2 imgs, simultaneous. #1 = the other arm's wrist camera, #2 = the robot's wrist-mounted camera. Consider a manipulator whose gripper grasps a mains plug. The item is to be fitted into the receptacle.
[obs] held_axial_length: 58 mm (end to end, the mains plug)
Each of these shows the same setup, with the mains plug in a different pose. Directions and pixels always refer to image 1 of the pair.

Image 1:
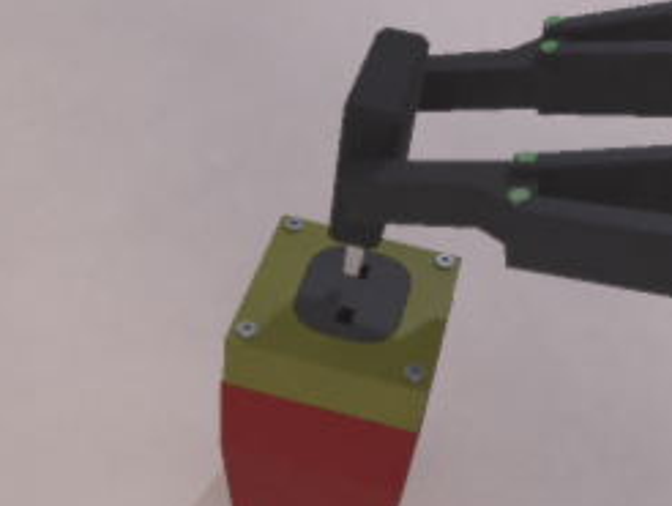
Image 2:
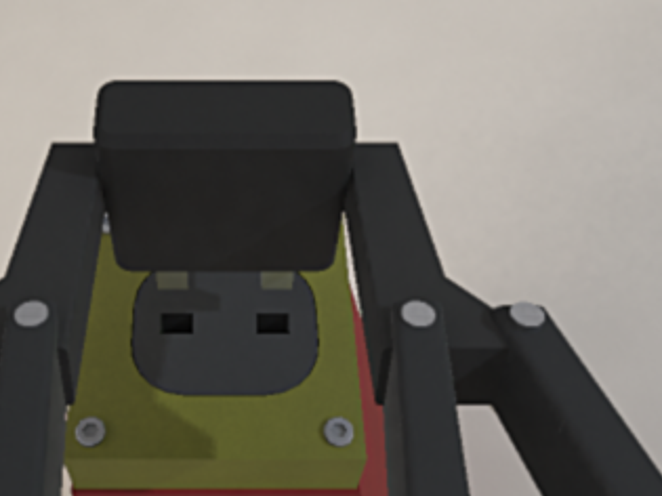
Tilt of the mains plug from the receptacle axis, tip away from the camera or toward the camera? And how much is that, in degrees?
0.0°

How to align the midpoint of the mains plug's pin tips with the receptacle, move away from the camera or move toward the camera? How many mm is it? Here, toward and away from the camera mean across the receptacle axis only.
0.0 mm

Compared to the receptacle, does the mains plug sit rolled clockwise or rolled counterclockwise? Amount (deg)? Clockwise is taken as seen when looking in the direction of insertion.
0.0°

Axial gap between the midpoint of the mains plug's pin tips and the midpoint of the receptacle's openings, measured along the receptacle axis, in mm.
19.3 mm

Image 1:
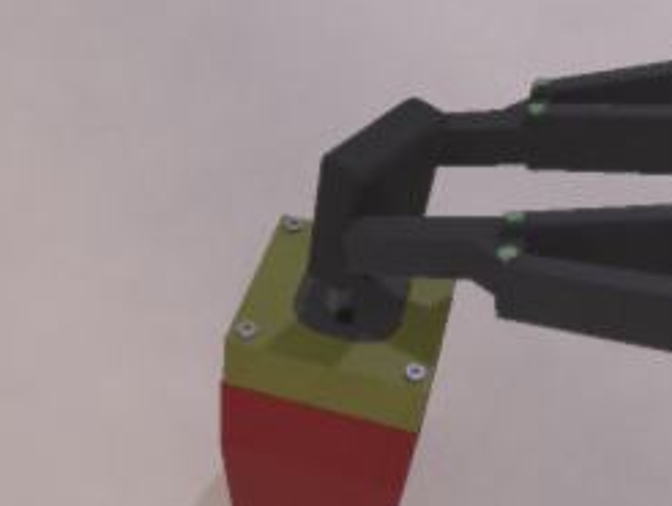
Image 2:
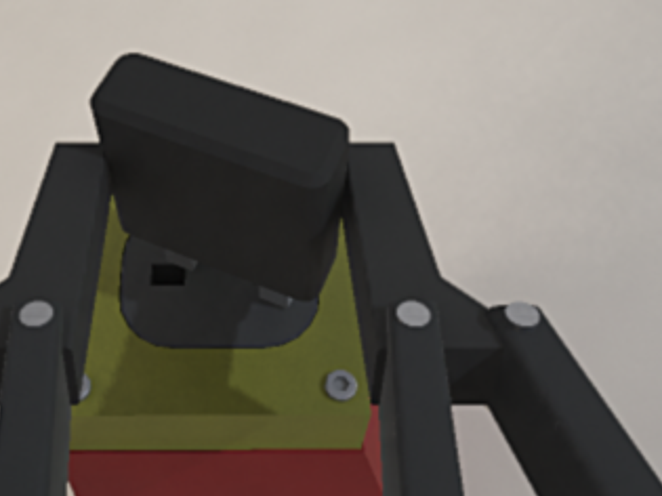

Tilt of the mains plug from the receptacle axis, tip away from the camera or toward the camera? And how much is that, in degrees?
away, 2.0°

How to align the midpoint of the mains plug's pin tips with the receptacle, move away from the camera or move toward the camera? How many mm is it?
toward, 2.2 mm

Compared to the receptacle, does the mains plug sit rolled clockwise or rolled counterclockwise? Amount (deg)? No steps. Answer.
clockwise, 24.7°

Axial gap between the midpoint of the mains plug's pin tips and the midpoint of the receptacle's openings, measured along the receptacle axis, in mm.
0.5 mm

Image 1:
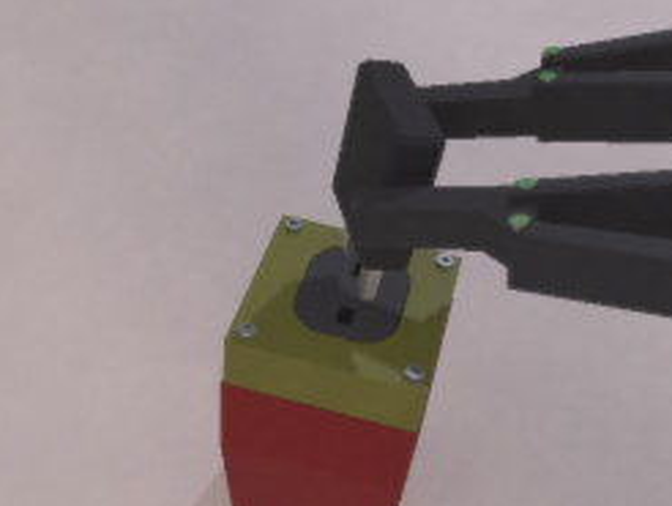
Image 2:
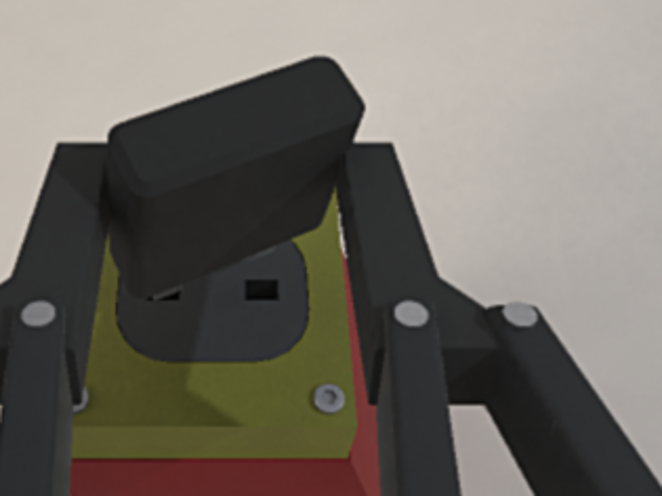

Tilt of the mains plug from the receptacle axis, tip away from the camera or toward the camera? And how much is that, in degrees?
toward, 4.9°

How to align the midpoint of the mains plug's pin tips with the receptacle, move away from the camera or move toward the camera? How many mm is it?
away, 0.1 mm

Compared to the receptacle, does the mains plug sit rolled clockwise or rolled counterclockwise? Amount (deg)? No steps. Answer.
counterclockwise, 26.3°

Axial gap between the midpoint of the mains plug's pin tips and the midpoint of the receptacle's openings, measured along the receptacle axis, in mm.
9.4 mm

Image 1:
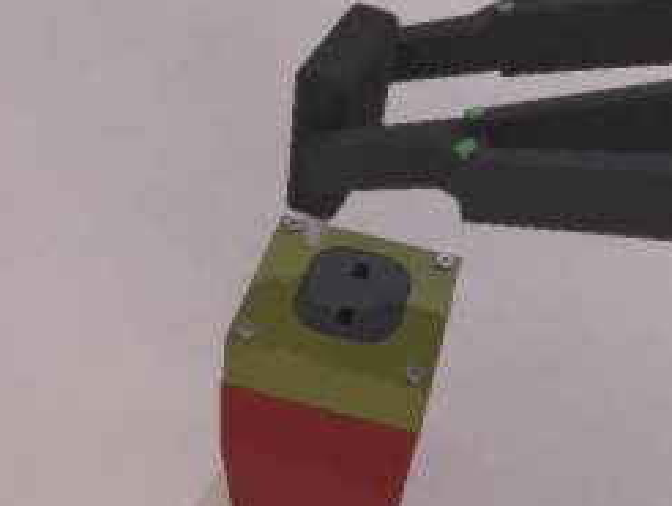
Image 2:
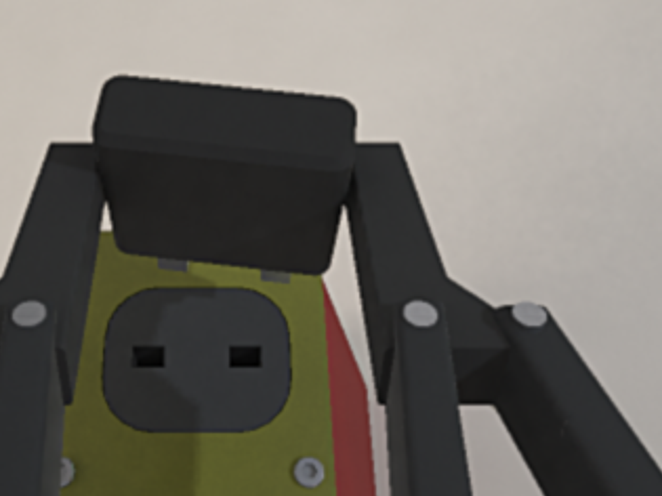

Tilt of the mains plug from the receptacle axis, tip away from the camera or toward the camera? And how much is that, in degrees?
0.0°

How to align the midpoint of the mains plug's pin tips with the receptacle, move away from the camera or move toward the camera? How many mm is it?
toward, 8.0 mm

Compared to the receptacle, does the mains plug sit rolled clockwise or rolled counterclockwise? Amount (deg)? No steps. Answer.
clockwise, 7.2°

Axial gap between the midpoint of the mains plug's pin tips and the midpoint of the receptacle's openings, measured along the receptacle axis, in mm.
20.7 mm
